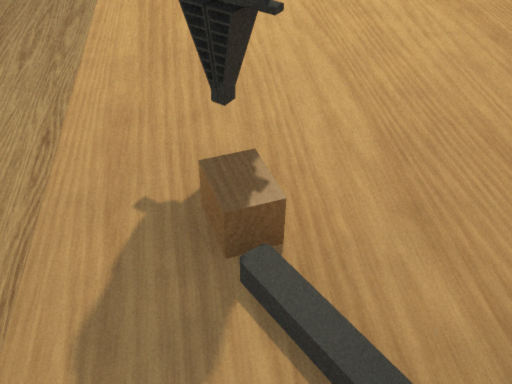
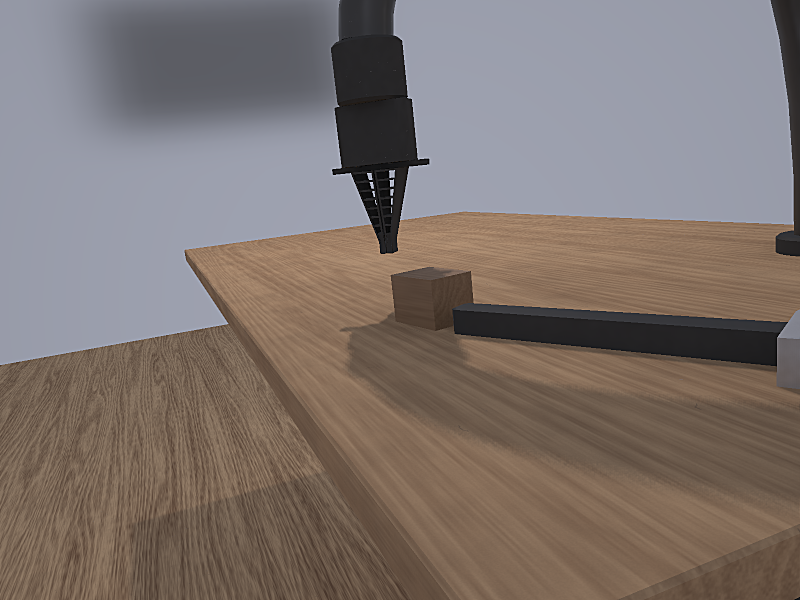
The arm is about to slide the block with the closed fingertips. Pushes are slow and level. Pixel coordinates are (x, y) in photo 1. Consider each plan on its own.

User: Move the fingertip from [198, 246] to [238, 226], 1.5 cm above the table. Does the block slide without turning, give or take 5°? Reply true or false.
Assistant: false

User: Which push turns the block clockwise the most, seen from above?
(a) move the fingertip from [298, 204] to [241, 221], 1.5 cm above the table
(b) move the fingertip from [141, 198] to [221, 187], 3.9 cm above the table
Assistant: (a)

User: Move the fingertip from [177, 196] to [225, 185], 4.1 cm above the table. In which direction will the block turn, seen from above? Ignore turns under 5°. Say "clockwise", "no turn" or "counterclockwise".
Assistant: no turn
